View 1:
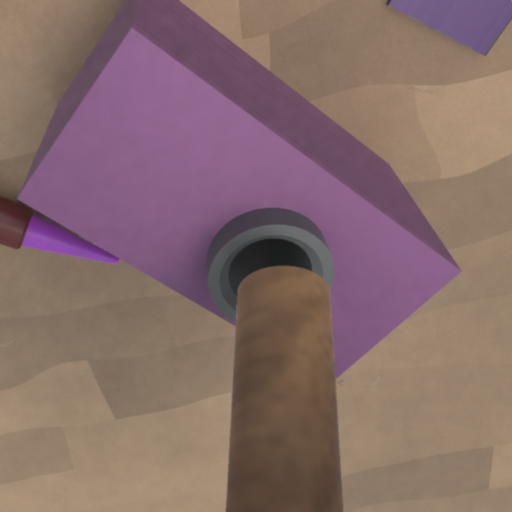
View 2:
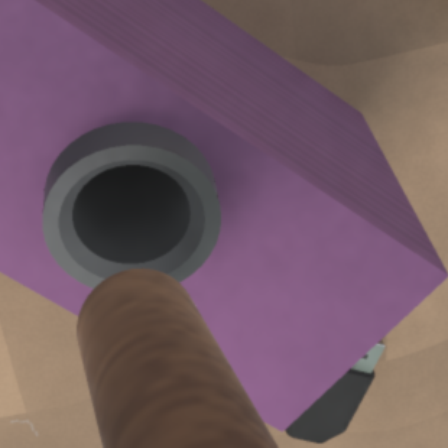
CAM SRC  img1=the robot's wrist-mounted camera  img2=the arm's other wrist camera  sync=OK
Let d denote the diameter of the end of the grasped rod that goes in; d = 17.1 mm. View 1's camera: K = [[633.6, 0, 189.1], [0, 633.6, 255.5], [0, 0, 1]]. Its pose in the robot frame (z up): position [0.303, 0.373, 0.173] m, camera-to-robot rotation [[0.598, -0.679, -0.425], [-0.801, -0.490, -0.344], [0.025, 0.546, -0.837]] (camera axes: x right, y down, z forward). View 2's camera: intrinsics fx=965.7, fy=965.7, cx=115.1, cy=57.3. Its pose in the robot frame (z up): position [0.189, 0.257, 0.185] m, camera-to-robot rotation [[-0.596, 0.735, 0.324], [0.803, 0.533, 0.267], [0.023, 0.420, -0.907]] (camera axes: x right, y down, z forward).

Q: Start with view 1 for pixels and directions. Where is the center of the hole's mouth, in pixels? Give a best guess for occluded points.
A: (271, 279)
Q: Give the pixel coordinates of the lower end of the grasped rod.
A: (283, 294)
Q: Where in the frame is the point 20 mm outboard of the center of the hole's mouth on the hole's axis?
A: (285, 341)
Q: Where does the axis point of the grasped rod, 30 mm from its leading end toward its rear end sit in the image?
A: (283, 449)
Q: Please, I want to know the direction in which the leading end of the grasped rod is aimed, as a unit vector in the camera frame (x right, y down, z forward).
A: [0.09, -0.77, 0.63]
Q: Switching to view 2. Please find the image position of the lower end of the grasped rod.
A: (137, 327)
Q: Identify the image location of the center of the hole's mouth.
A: (131, 223)
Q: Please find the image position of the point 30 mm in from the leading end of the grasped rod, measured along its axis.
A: (181, 436)
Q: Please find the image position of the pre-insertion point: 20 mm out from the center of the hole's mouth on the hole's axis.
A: (137, 310)
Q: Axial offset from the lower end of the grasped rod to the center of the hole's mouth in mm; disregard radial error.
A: 14.9 mm
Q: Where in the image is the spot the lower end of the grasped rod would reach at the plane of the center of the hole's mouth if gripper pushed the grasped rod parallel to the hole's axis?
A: (133, 262)
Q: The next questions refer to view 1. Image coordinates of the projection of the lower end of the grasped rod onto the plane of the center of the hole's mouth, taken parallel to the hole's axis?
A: (272, 251)
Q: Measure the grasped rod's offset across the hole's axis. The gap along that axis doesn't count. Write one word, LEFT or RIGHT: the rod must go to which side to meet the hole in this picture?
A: LEFT
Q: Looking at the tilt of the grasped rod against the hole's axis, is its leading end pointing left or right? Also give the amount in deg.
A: right, 11.0 degrees
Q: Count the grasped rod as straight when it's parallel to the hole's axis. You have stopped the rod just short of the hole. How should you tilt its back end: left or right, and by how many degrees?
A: Right, 11.0°
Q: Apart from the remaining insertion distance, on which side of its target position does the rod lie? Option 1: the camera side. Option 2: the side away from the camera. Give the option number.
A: 1
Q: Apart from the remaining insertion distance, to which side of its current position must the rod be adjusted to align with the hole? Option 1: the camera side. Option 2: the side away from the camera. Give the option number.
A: 2
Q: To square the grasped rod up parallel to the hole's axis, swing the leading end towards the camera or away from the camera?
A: away
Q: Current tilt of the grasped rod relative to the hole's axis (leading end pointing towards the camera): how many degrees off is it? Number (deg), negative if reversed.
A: 15.6
